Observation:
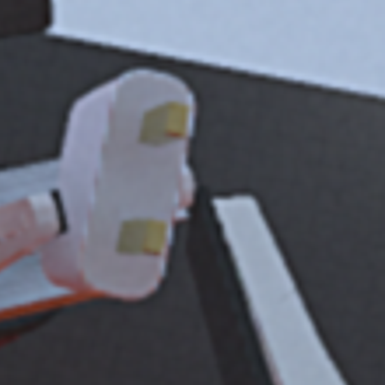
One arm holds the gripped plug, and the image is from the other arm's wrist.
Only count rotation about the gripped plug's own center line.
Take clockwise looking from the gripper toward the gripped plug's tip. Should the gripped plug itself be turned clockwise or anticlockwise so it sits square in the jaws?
clockwise
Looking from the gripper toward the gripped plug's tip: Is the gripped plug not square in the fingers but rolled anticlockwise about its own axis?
yes
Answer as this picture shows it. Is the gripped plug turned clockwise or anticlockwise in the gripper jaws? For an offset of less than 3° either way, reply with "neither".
clockwise
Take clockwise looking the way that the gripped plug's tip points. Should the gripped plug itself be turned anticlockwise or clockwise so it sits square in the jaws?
clockwise
